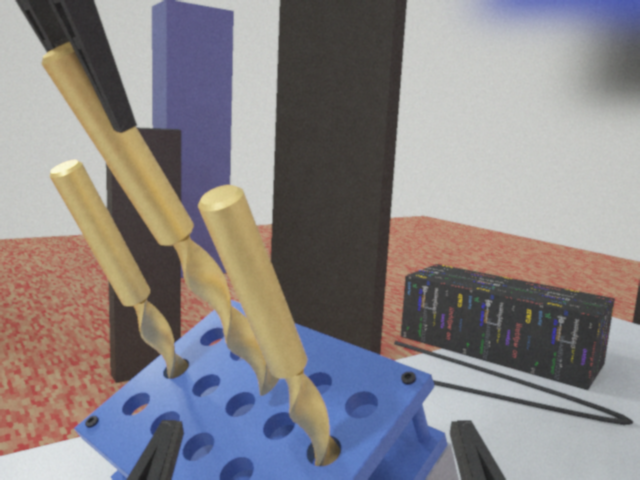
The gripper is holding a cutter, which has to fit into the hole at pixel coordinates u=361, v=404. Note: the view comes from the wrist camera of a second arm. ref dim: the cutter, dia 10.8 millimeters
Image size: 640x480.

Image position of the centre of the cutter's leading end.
(270, 383)
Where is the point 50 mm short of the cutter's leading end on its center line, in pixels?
(204, 279)
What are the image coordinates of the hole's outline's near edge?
(367, 416)
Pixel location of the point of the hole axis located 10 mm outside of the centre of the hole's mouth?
(354, 383)
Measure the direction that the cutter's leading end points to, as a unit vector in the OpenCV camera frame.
[0.34, 0.76, 0.55]
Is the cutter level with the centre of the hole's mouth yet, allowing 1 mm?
no
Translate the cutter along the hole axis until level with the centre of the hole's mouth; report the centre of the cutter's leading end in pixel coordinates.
(276, 397)
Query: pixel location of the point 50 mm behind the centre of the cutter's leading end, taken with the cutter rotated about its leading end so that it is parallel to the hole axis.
(219, 268)
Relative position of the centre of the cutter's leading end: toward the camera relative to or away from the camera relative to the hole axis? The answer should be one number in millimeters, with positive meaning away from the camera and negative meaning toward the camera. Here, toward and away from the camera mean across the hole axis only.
18.3
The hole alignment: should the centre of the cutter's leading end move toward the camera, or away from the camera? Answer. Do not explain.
toward
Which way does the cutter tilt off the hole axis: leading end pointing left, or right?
right
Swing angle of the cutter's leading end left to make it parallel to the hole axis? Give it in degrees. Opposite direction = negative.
5.6
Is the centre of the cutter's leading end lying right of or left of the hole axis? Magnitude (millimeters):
left, 25.9 mm
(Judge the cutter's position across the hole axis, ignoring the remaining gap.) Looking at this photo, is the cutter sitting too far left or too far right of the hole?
It's sitting too far left.
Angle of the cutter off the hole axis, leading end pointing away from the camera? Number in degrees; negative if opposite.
2.9
